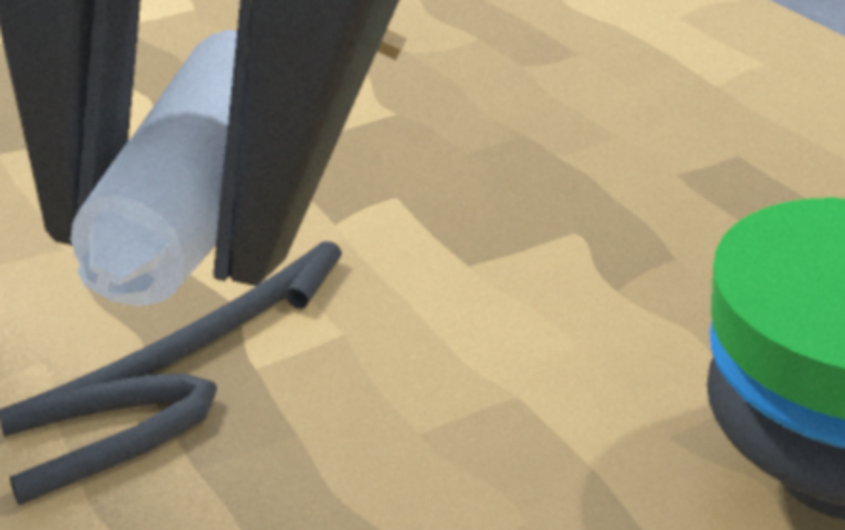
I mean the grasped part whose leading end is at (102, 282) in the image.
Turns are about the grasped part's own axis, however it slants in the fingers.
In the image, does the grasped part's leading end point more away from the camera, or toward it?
toward
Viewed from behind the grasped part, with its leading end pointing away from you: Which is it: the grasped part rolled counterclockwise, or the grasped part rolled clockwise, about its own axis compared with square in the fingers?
counterclockwise
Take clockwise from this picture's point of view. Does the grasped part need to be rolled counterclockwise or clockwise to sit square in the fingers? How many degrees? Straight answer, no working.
19.4 deg counterclockwise
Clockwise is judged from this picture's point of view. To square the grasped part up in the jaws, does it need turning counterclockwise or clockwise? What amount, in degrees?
19.4 deg counterclockwise
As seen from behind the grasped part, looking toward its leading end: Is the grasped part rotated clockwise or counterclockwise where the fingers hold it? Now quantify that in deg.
19.4 deg counterclockwise
